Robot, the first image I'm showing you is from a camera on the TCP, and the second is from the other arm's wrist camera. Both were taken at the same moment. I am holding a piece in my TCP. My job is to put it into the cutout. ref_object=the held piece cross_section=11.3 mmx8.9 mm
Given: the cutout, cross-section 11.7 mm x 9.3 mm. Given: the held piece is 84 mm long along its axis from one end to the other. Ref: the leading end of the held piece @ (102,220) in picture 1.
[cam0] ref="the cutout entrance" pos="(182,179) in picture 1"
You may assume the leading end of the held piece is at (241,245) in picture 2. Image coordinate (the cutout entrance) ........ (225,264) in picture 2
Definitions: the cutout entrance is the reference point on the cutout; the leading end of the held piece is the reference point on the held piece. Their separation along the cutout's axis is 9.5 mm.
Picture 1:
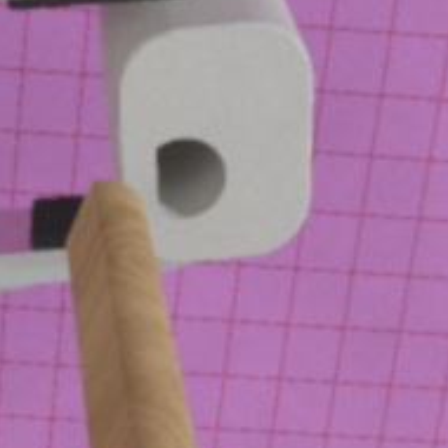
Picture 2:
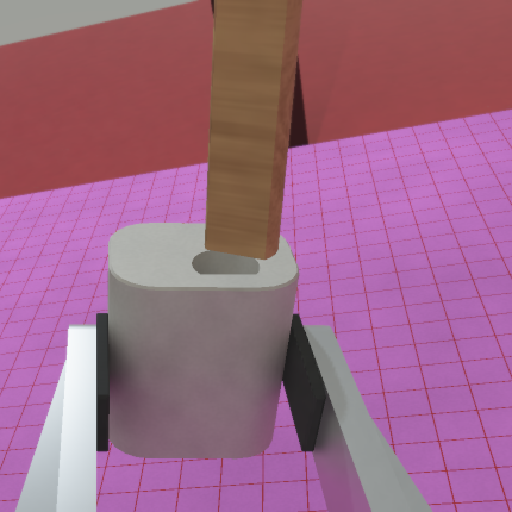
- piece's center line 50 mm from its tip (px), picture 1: (134,422)
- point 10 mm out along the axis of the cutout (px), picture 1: (190,213)
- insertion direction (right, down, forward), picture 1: [-0.01, -0.61, 0.79]
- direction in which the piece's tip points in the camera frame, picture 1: [-0.01, -0.58, 0.81]
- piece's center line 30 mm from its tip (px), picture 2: (255,44)
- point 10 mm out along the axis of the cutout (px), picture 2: (231,211)
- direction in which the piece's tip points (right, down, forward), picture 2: [0.03, 0.82, 0.57]
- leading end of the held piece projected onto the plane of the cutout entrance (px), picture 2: (235,298)
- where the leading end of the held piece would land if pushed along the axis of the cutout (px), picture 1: (97,188)
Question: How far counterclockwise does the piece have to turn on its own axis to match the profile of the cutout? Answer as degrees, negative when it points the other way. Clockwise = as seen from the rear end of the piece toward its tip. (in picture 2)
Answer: 25.6
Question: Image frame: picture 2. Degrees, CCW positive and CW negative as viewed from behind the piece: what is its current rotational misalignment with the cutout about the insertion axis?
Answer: -25.6°
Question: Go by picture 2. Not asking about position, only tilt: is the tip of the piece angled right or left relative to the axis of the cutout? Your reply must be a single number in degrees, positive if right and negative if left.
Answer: 2.3
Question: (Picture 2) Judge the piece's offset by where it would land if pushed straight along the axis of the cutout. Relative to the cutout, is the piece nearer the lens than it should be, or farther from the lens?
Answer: Nearer
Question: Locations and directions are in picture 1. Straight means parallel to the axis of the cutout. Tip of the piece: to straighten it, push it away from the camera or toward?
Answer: Toward
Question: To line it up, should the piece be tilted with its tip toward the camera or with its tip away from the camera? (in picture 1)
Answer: Tilt it 2.2° with its tip toward the camera.
